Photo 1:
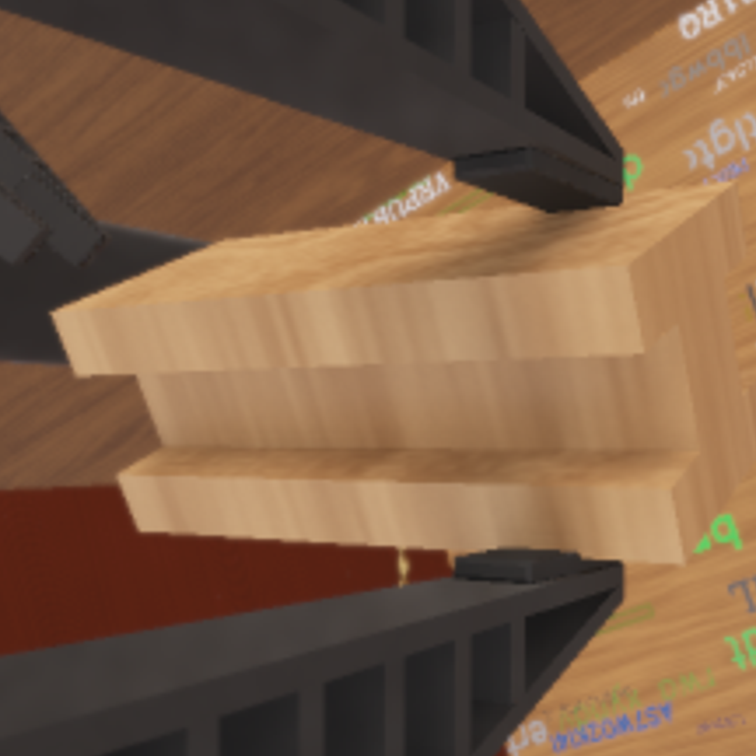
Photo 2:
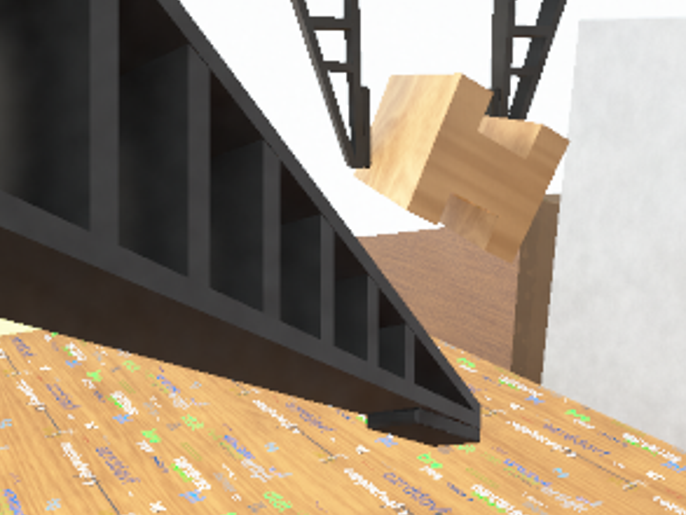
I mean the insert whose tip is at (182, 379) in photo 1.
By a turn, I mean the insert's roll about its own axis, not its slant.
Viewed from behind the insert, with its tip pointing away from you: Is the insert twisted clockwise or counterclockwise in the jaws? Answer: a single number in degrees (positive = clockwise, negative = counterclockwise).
-25.2

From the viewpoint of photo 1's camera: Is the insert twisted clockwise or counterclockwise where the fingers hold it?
counterclockwise
